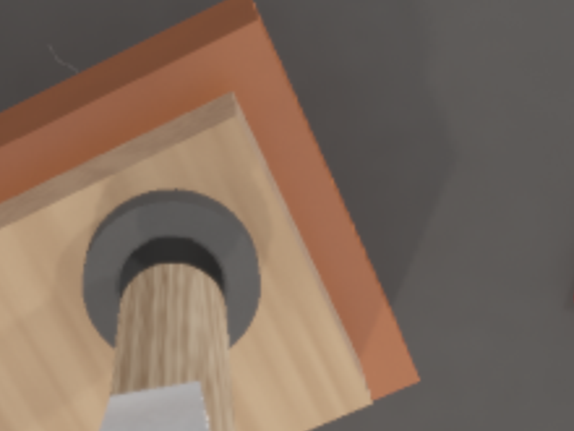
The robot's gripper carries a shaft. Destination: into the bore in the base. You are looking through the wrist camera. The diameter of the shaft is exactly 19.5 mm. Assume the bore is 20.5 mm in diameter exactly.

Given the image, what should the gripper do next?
It's lined up and straight, so slide it straight in.
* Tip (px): [172, 312]
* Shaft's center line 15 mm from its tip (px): [172, 346]
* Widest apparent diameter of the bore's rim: 106 px
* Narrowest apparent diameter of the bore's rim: 98 px
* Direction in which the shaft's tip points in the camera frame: [-0.01, -0.43, 0.90]
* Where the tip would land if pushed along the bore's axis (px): [173, 287]
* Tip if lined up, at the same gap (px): [171, 313]
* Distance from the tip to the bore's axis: 0.3 mm
